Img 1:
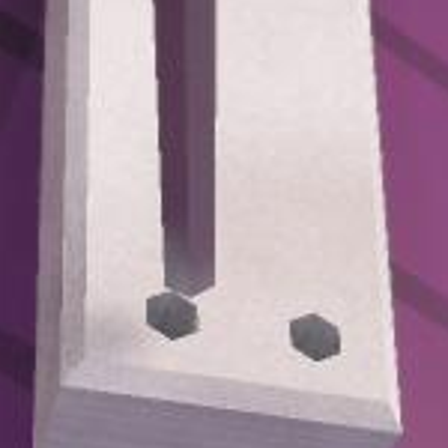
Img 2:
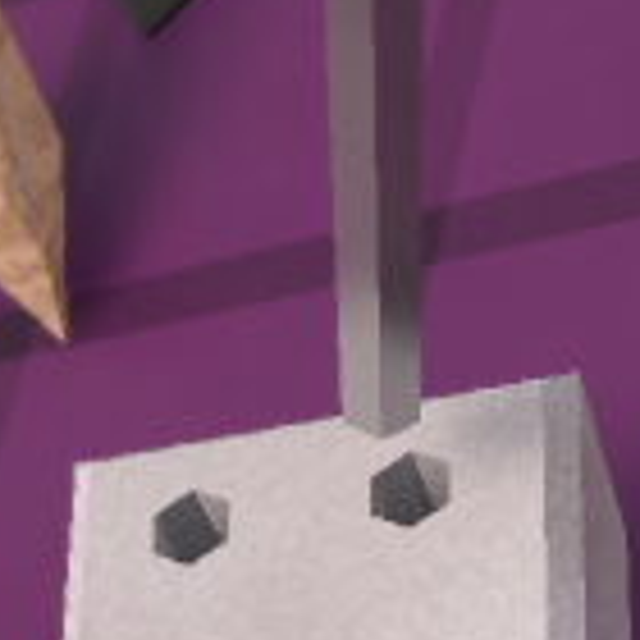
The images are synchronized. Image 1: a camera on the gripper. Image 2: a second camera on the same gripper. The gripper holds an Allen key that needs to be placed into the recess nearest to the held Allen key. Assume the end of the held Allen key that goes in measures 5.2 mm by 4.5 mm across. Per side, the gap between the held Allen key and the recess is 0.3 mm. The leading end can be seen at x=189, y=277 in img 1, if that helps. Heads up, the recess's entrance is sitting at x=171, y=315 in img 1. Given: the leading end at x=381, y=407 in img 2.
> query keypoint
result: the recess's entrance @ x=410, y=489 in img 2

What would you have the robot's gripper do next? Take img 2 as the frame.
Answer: Tilt the Allen key's back end 14.1 deg to the left and 5.3 deg further from the camera, pivoting on its leading end. Move the Allen key 0.8 mm nearer to the camera. Then guide it straight in.
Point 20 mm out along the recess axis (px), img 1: x=229, y=161
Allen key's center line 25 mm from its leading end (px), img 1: x=185, y=50
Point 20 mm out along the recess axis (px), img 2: x=313, y=257
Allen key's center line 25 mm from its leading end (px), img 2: x=375, y=64
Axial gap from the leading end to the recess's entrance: 6.6 mm
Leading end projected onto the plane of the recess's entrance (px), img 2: x=410, y=477
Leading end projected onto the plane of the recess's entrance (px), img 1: x=172, y=322

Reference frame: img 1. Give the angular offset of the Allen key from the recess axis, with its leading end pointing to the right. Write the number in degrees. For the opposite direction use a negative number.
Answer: +14.5
